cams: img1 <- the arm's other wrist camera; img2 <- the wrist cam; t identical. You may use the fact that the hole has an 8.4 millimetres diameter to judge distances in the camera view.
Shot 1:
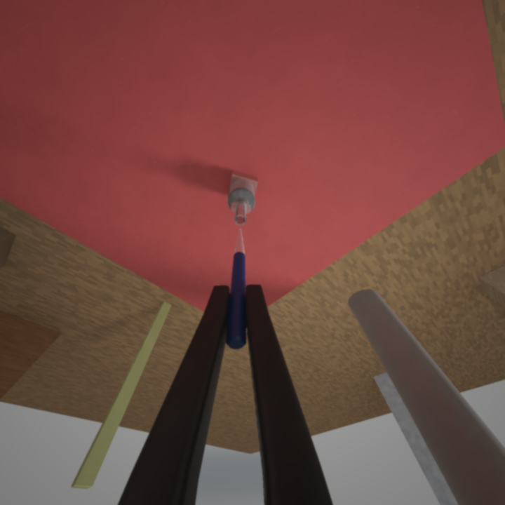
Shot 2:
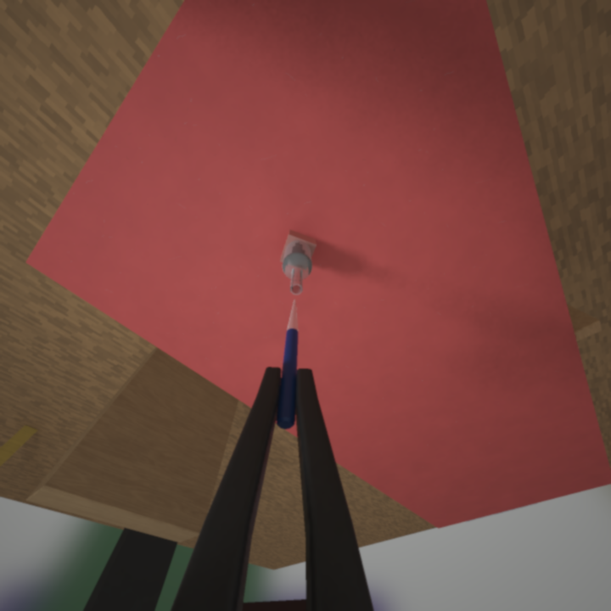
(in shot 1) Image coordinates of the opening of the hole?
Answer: x=240, y=220
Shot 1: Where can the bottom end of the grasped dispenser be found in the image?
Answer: x=240, y=229
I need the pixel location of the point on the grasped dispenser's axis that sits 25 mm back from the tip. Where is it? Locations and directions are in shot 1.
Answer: x=239, y=243
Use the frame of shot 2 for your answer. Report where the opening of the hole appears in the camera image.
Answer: x=296, y=289
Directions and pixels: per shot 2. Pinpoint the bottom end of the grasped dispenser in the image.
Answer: x=294, y=299
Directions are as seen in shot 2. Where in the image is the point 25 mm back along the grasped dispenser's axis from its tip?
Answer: x=293, y=316
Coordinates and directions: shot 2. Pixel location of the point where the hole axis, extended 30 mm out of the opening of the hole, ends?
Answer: x=295, y=306
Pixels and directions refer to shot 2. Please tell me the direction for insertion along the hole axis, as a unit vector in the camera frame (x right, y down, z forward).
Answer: [-0.02, -0.51, 0.86]
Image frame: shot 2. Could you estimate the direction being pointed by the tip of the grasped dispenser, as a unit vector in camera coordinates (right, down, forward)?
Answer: [0.00, -0.52, 0.86]
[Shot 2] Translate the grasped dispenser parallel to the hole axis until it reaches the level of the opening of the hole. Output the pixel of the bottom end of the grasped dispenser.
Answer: x=295, y=289
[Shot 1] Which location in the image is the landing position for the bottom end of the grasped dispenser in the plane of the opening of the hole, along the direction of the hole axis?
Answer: x=240, y=220
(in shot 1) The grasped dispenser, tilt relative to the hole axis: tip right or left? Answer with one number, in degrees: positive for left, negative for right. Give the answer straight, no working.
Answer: +1
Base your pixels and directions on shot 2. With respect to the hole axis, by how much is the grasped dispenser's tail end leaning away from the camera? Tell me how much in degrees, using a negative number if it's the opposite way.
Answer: +1
